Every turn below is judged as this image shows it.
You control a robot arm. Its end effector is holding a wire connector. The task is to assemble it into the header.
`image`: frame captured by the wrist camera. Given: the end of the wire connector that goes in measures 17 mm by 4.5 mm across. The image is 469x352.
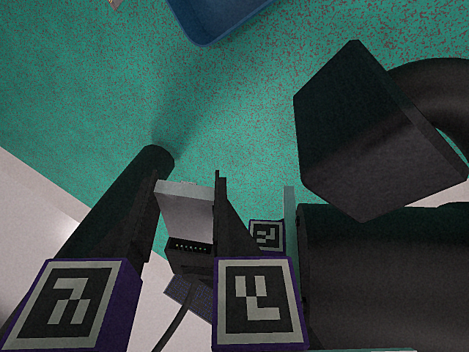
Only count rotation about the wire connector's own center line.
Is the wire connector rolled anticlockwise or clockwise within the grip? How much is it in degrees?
clockwise, 11°
